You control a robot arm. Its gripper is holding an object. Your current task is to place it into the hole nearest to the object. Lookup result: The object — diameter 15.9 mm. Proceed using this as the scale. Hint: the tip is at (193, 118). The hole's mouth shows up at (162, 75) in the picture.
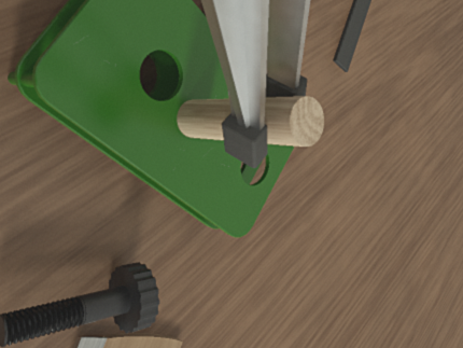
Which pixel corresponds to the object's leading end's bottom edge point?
(192, 137)
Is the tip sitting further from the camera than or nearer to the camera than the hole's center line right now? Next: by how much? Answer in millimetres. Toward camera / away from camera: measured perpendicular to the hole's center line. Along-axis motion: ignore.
16.5 mm further
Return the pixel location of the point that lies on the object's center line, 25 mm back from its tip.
(229, 119)
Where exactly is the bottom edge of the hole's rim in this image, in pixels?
(159, 101)
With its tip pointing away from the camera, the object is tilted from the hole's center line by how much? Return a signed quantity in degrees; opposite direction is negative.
4.9
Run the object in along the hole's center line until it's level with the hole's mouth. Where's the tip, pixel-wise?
(191, 118)
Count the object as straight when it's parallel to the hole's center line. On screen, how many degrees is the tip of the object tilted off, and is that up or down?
4.3°, down
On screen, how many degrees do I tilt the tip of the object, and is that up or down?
4.3°, up
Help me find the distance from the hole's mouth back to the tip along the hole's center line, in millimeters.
1.1
